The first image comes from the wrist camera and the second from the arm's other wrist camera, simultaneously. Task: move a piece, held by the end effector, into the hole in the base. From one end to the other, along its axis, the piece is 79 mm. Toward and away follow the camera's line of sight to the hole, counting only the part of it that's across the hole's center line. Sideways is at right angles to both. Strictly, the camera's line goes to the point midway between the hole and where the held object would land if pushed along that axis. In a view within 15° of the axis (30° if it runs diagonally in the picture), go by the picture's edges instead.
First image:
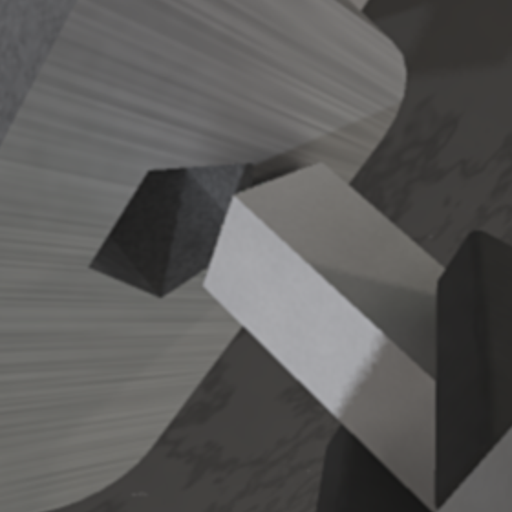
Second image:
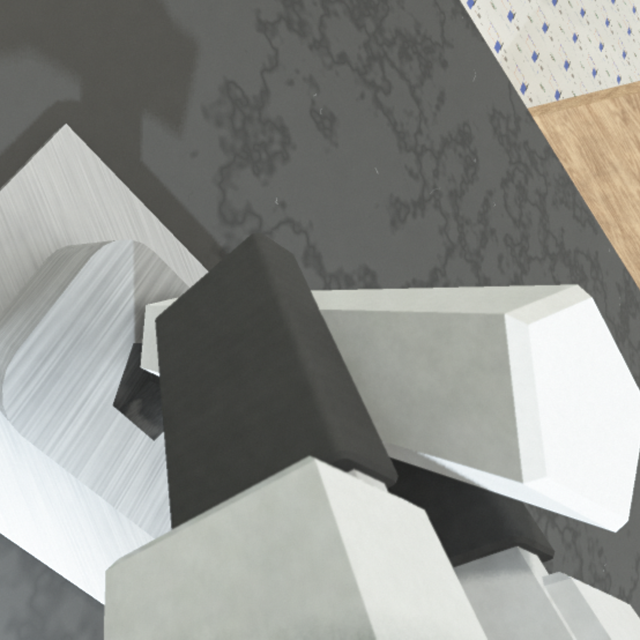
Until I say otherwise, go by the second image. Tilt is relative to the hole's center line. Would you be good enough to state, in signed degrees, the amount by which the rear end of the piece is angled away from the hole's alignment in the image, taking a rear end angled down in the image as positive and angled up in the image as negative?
-2°
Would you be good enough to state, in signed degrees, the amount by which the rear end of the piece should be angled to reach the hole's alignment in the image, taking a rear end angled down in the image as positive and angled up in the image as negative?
+2°
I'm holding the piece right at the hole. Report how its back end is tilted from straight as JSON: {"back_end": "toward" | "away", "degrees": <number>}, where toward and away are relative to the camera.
{"back_end": "toward", "degrees": 5}
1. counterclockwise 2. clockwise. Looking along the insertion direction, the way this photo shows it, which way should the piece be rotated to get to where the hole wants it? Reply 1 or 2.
2
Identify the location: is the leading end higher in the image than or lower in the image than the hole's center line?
higher
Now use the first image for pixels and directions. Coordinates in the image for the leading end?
(268, 229)
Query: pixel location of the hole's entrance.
(183, 230)
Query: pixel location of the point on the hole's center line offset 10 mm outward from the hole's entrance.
(229, 284)
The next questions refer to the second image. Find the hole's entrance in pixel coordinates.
(156, 386)
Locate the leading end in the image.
(176, 338)
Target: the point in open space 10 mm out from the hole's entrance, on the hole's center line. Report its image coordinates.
(180, 396)
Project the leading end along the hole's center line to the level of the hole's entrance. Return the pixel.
(171, 337)
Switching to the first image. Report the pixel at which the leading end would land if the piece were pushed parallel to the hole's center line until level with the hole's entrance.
(258, 218)
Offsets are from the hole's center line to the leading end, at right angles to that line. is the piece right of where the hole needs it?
yes
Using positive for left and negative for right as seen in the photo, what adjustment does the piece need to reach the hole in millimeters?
+9 mm
